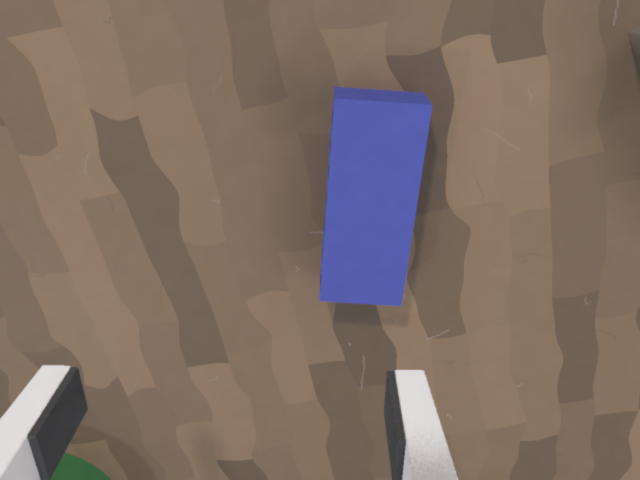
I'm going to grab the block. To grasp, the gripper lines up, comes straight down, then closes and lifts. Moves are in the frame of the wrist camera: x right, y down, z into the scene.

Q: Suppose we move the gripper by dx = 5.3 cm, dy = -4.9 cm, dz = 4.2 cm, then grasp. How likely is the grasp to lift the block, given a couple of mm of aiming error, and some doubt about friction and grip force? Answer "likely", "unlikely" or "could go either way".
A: likely

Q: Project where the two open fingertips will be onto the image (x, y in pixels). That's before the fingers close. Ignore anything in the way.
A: (315, 188) and (542, 191)

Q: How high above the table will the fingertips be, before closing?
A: 0.5 cm

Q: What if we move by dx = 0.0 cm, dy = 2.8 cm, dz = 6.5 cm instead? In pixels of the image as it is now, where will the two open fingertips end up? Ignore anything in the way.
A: (164, 418) and (362, 421)

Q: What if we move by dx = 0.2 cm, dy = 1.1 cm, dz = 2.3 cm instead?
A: (127, 405) and (381, 409)

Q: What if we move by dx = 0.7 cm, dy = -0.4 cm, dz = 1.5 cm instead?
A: (135, 356) and (404, 359)

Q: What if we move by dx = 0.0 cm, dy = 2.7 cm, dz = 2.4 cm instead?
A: (121, 463) and (374, 466)
